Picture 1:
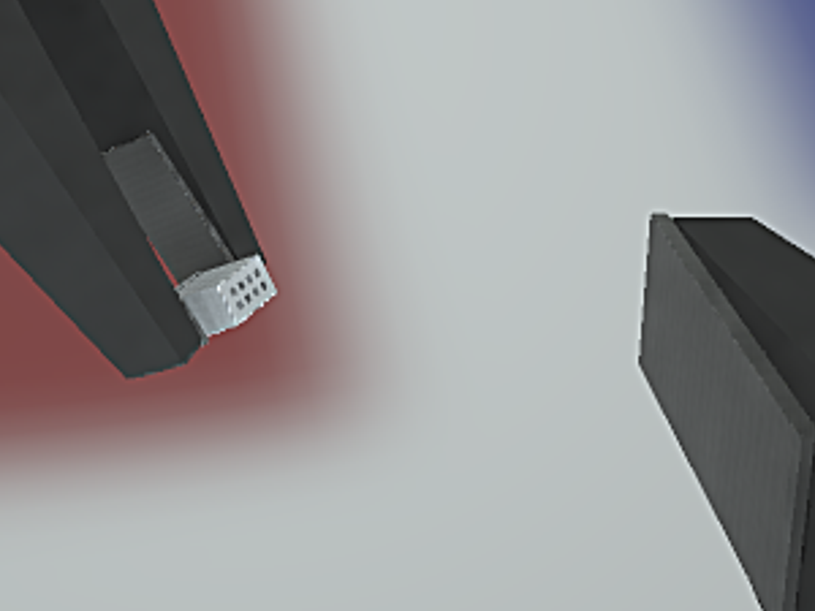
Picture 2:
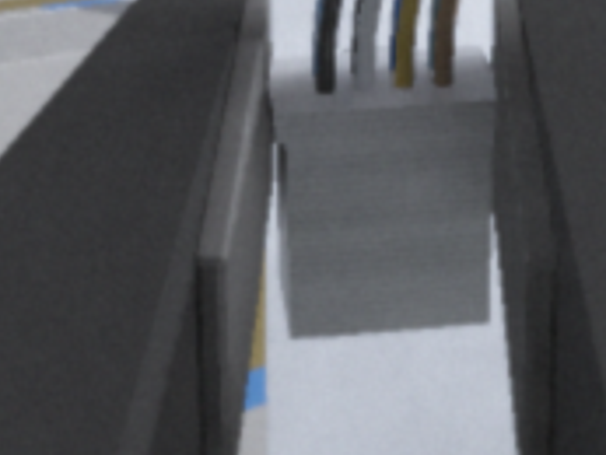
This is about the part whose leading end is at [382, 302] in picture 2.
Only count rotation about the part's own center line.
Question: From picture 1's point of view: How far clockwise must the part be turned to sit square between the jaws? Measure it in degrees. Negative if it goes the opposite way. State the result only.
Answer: -9
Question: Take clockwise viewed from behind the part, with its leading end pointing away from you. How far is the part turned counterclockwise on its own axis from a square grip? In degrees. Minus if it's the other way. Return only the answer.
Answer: 9
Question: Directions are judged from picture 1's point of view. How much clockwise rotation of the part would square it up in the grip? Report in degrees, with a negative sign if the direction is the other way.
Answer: -9
